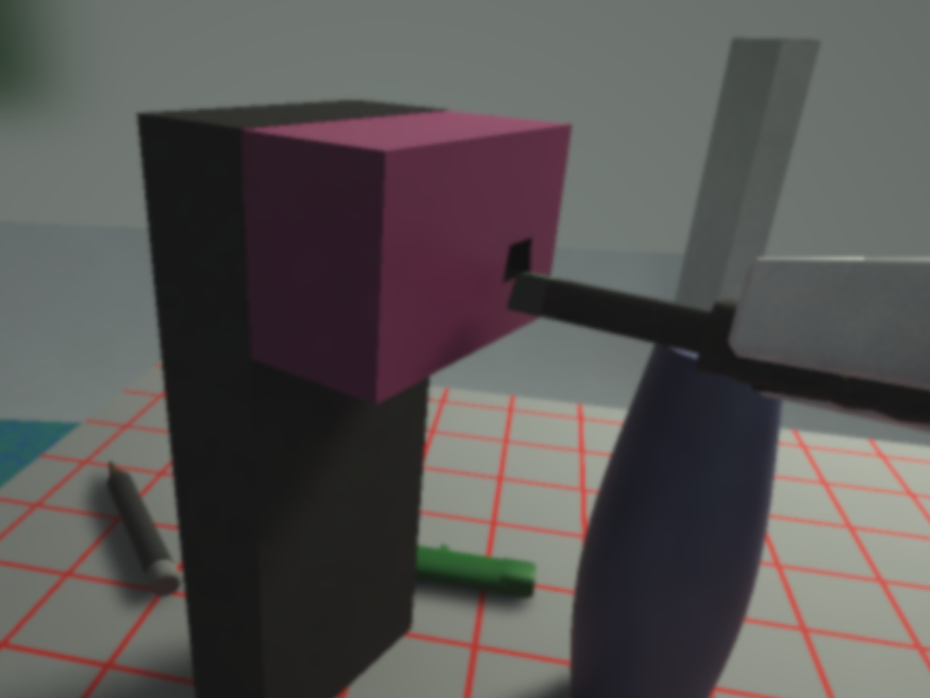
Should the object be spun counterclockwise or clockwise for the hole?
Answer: Counterclockwise
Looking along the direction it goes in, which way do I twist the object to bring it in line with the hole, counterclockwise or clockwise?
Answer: Twist it 15° counterclockwise.
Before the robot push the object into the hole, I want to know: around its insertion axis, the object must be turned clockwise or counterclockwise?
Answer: Counterclockwise
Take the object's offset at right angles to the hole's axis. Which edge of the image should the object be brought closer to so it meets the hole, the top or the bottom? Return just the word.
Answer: top
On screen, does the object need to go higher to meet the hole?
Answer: Yes
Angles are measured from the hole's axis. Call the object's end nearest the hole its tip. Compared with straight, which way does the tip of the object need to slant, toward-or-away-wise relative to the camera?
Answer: Away from the camera
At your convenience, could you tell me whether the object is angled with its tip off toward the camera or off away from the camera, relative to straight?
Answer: Toward
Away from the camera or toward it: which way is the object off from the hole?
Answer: toward
